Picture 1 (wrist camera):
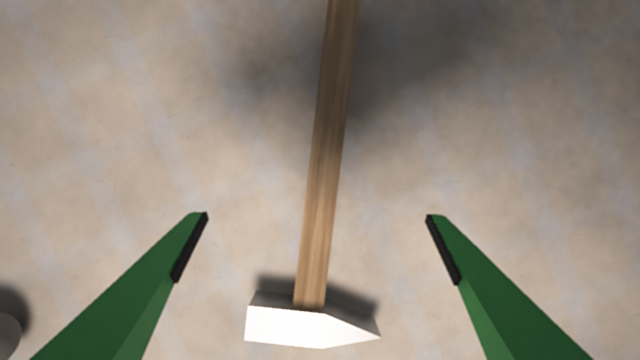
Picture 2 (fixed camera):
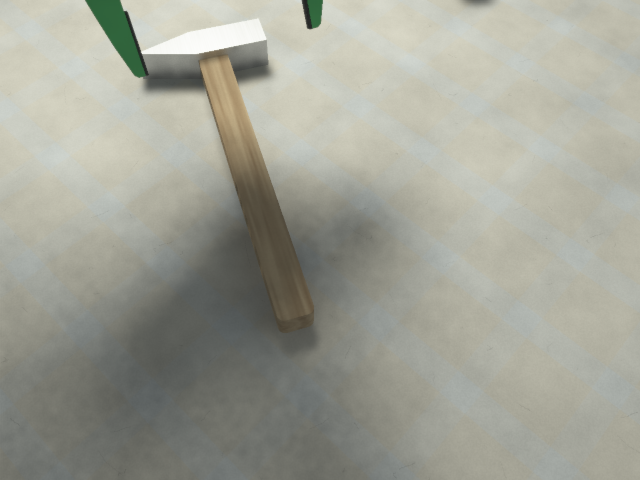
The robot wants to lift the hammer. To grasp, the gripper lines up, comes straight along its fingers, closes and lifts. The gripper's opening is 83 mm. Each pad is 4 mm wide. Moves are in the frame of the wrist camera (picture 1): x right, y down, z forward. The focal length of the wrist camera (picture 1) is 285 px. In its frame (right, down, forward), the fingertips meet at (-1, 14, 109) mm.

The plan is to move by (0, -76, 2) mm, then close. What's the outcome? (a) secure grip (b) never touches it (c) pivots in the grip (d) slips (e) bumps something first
b

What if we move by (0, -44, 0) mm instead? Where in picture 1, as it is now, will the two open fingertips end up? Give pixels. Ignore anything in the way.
(208, 100) and (425, 103)

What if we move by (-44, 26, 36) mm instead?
(149, 257) and (313, 259)

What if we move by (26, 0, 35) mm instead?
(286, 206) and (450, 208)

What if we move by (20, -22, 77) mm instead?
(285, 167) and (412, 168)
